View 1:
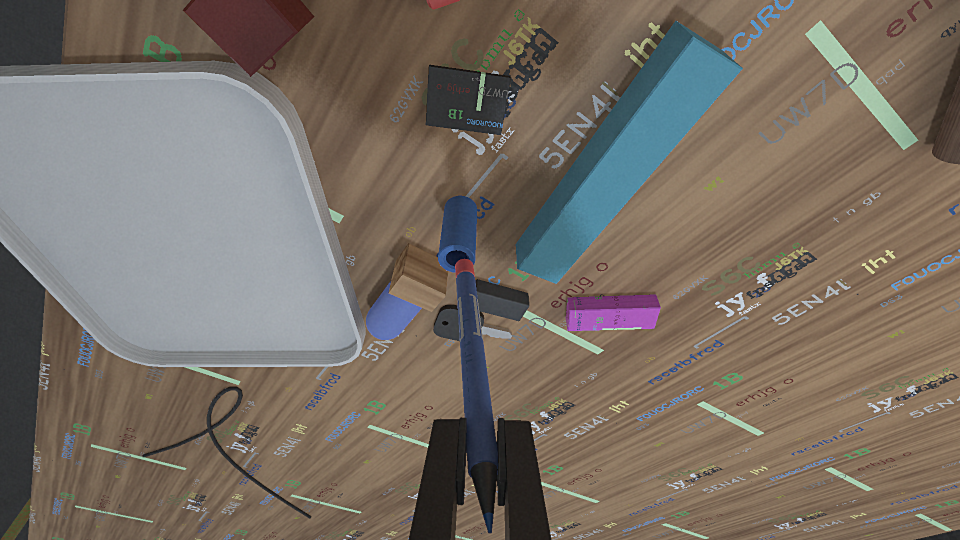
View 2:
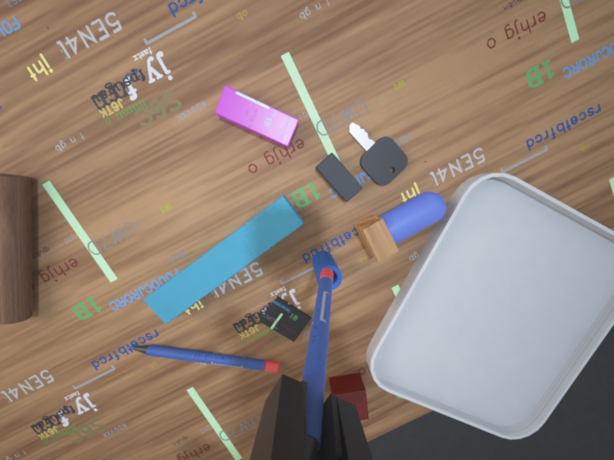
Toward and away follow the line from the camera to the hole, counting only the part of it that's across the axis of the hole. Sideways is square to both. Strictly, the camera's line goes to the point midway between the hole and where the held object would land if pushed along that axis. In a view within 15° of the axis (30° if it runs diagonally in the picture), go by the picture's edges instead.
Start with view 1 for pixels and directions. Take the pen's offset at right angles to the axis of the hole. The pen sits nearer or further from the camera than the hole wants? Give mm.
Further, 2.2 mm.
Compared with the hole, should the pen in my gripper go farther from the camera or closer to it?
It should go closer to the camera.
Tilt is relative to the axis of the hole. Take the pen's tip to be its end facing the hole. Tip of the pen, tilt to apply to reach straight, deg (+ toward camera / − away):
12°
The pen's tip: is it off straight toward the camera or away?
Away, by 12°.
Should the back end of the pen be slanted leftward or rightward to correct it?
It should be slanted leftward.
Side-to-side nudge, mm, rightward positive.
-3.4 mm
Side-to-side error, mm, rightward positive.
3.4 mm
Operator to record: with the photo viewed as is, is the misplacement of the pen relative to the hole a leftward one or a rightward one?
Rightward
